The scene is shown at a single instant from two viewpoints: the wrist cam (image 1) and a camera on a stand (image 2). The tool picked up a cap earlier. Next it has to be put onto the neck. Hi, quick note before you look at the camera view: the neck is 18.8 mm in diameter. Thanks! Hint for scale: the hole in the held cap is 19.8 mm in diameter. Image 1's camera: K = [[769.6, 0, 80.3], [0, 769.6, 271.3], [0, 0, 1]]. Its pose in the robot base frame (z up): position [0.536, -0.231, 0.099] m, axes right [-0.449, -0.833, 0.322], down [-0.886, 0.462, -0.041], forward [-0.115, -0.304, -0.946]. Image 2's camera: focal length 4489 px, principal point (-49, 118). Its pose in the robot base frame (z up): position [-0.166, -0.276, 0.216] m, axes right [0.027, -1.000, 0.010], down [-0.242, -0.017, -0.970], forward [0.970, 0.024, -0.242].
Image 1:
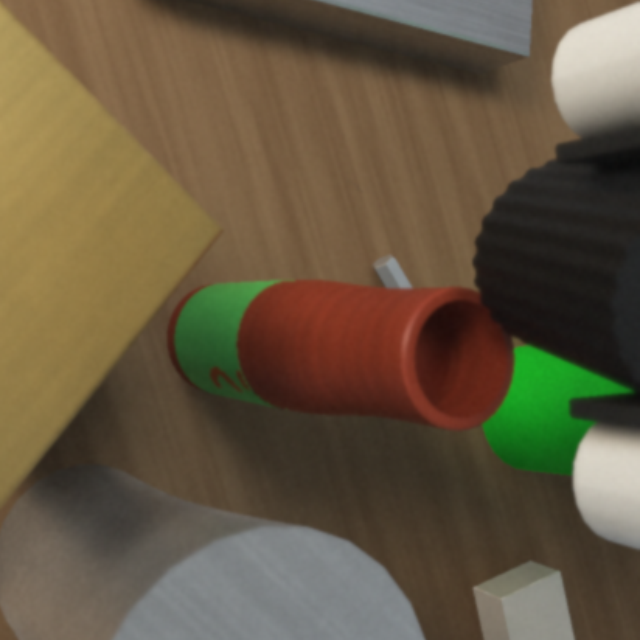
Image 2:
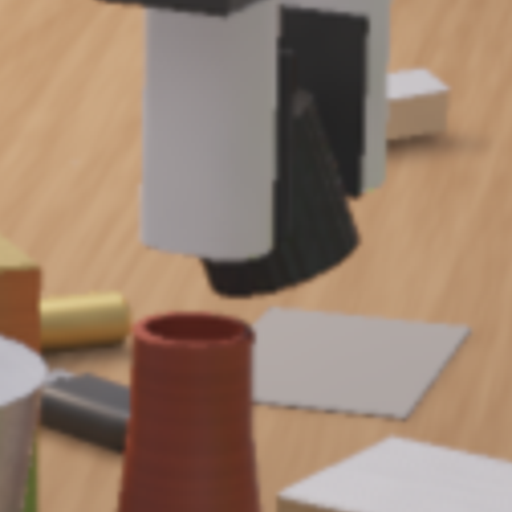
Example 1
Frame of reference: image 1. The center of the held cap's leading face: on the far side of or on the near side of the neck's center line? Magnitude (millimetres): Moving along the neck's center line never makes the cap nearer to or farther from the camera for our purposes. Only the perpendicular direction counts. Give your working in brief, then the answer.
Image 1: leading end at (568, 254), neck at (461, 358)
Image 2: leading end at (285, 262), neck at (193, 327)
Let g be the gap along the axis, d the offset away from image 1's camera, and s the offset downward in image 1
s ≈ -13.3 mm
In image 1 it looks 11.3 mm out along the axis: 0.71 g + 0.7 d + 0.06 s = 11.3
In image 2 it looks 10.3 mm out along the axis: 0.96 g - 0.13 d - 0.26 s = 10.3
Solving: g = 8.3 mm, d = 8.8 mm
Answer: far side, 8.8 mm
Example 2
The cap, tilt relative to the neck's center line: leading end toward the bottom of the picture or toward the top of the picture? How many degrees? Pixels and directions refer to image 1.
up, 13°
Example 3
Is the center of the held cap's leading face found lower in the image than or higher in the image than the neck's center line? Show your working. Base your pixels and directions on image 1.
Leading end at (568, 254), neck at (461, 358)
Gap along the axis ≈ 8.4 mm
Pushed straight on, it lands at (511, 258)
Its miss has a component of 100.5 px toward the top of the picture
Scale that way ≈ 7.55 px/mm
Offset = 100.5 / 7.55 = 13.3 mm
Answer: higher
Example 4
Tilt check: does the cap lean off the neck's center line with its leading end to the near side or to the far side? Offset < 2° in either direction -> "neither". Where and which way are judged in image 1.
far side
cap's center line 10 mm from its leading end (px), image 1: (628, 268)
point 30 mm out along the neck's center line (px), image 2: (198, 135)
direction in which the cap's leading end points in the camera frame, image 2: [0.34, 0.90, 0.28]
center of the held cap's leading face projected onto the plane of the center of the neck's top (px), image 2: (283, 315)
